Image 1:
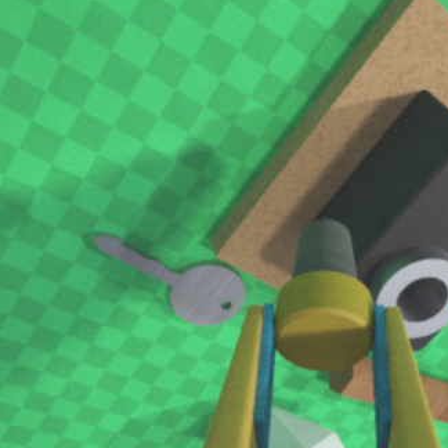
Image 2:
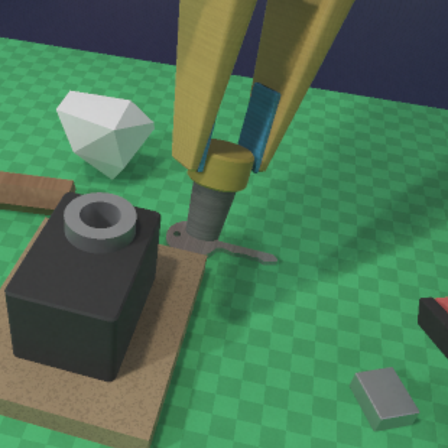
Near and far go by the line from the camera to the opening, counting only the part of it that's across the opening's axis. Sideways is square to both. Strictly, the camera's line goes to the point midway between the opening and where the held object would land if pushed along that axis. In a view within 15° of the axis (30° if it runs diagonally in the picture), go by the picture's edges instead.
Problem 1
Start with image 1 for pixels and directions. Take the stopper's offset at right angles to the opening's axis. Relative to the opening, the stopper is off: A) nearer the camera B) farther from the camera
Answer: A
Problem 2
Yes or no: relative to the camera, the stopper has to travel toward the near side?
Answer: No
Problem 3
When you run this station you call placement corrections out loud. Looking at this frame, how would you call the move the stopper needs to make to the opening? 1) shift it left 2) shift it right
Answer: 2
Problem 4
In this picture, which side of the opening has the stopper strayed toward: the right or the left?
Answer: It has strayed toward the left.
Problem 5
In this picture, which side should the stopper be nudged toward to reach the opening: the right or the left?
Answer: It should be nudged toward the right.
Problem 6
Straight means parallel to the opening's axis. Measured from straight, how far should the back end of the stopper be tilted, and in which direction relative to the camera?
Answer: 4°, toward the camera
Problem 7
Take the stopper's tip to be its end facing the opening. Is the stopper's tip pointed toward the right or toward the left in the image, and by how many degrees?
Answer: Toward the right, 17°
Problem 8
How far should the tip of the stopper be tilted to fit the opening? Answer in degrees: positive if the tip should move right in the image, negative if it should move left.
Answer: -17°
